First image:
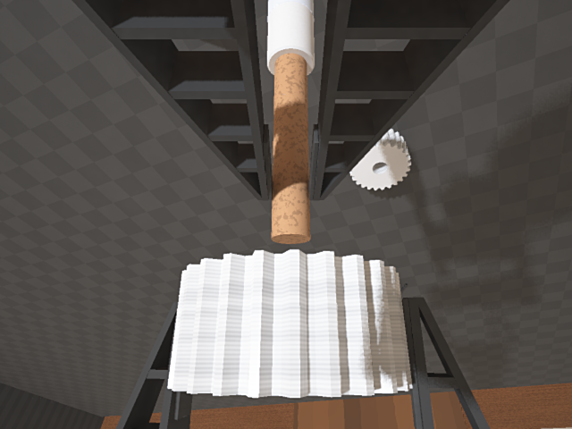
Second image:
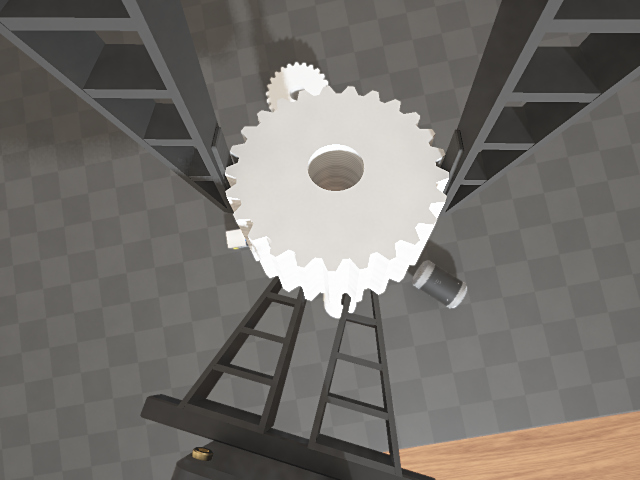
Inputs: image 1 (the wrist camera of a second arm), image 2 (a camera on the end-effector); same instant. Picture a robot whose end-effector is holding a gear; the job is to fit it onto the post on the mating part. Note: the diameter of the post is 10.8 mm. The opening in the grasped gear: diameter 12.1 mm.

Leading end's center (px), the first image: (290, 279)
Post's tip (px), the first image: (290, 239)
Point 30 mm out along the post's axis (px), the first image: (290, 357)
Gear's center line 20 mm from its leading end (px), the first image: (290, 376)
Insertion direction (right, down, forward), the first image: [0.00, -0.94, 0.34]
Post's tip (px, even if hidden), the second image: (345, 204)
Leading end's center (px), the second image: (336, 215)
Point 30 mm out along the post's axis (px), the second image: (349, 134)
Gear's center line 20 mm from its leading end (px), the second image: (335, 171)
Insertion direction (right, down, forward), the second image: [0.01, 0.49, 0.87]
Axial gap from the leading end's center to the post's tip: 13 mm
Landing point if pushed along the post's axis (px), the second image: (335, 239)
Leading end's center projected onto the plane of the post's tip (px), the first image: (290, 225)
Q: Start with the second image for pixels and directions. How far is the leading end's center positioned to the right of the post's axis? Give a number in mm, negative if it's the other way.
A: -3
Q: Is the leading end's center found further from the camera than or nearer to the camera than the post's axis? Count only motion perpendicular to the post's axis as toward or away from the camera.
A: Nearer
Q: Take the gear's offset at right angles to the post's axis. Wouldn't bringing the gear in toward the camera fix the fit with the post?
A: No
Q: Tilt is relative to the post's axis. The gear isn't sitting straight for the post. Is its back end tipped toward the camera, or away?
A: Toward
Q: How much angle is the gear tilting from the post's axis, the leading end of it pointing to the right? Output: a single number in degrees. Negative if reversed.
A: +1
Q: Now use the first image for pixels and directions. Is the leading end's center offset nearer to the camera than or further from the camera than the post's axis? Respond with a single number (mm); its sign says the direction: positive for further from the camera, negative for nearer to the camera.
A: -13
